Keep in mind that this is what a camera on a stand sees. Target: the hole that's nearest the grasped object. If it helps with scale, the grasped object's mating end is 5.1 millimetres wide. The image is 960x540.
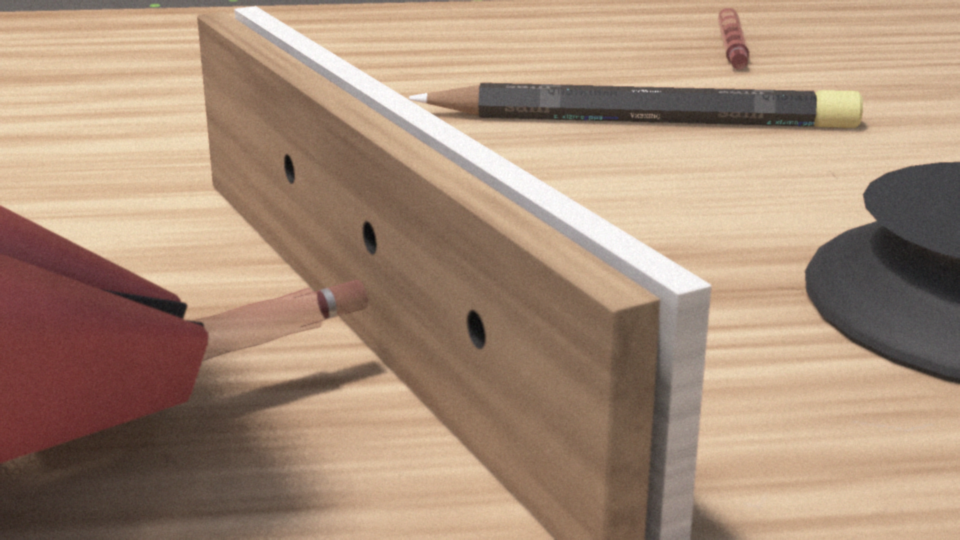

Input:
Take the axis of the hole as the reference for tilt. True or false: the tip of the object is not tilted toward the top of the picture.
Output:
False
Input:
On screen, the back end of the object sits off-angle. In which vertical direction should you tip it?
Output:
Up
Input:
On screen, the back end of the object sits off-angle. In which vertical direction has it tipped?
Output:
Down
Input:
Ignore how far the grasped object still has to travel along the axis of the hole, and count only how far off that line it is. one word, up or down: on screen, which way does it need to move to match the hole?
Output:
up
